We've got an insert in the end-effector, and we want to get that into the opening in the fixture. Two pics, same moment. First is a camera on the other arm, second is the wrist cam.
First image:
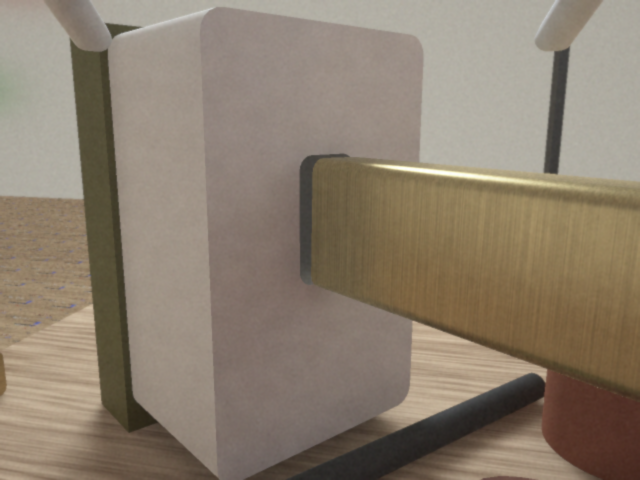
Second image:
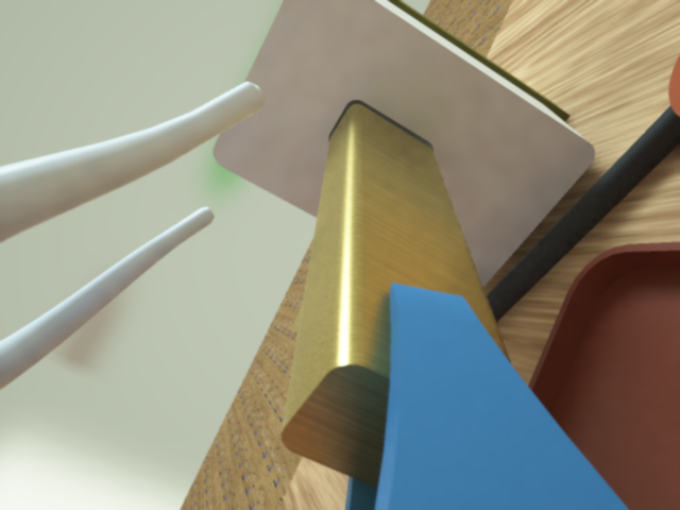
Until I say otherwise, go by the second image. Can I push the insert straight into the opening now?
Yes. It's lined up and straight, so push it straight in.
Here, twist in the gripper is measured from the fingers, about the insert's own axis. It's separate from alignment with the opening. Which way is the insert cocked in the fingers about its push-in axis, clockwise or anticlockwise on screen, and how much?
clockwise, 19°
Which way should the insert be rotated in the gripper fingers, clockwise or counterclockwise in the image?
Counterclockwise
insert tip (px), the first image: (338, 221)
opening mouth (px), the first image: (327, 219)
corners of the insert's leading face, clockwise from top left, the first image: (312, 158), (364, 156), (360, 277), (310, 288)
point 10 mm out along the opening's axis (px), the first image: (351, 224)
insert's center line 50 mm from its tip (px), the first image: (495, 255)
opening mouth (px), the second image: (381, 145)
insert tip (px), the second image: (381, 148)
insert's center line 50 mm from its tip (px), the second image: (388, 206)
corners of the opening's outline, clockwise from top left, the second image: (352, 95), (438, 147), (407, 190), (324, 142)
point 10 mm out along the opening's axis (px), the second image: (381, 154)
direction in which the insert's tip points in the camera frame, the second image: [0.03, -0.50, 0.87]
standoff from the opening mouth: 5 mm
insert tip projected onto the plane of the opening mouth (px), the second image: (381, 145)
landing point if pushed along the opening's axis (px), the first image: (327, 219)
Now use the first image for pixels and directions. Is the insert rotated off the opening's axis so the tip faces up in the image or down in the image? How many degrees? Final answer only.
0°
